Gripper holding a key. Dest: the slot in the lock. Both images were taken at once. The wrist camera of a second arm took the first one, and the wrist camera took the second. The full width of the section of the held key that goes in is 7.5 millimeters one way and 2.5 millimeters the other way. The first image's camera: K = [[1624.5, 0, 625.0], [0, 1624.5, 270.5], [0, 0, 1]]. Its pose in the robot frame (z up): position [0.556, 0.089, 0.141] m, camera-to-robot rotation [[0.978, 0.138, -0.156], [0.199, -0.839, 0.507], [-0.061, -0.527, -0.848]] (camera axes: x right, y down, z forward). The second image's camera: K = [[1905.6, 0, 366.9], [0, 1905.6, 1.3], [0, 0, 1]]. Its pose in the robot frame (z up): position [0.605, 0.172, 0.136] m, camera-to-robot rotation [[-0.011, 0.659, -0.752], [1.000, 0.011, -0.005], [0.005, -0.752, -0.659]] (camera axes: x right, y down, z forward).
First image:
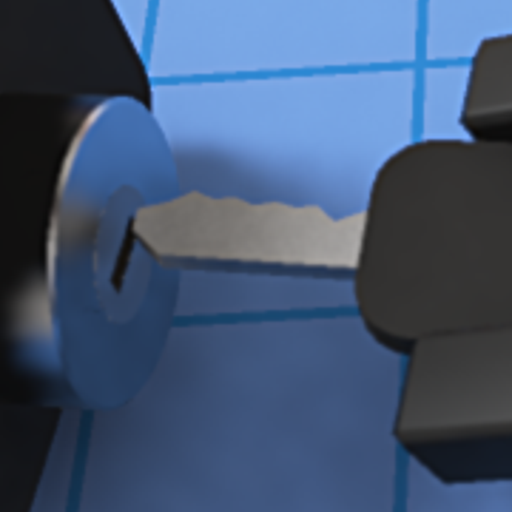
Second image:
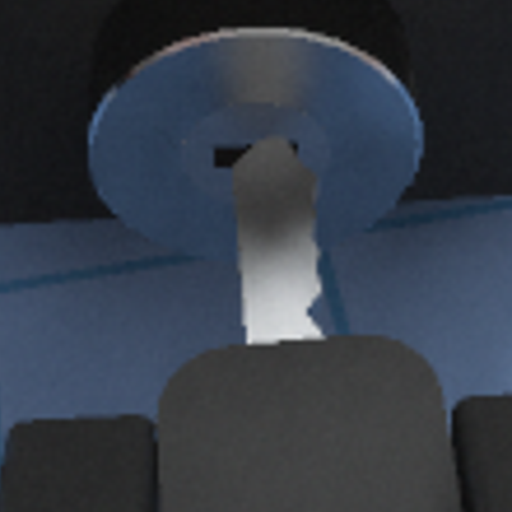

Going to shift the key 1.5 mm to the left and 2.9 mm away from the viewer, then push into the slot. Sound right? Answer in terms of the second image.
No. Tilt the key's tail end 4 degrees toward the viewer, pivoting on its tip. Then make that move, and slide it straight in.
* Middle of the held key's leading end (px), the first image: x=138, y=226
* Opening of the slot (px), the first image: x=124, y=254
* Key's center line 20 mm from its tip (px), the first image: x=344, y=239
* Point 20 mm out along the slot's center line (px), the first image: x=324, y=266
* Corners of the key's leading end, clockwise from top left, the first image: x=138, y=209, x=144, y=223, x=139, y=243, x=132, y=228
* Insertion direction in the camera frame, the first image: [-0.99, -0.06, 0.11]
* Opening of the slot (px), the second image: x=256, y=155
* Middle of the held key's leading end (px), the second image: x=272, y=147
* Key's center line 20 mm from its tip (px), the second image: x=291, y=331
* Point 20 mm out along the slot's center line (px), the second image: x=265, y=327
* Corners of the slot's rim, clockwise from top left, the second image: x=212, y=146, x=298, y=142, x=298, y=163, x=214, y=167
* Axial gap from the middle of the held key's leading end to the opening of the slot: 2.0 mm
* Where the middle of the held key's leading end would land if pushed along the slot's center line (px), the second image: x=271, y=131
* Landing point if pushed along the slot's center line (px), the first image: x=118, y=224
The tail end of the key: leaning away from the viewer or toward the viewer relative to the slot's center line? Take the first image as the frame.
Away
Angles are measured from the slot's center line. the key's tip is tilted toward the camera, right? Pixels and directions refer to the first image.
yes
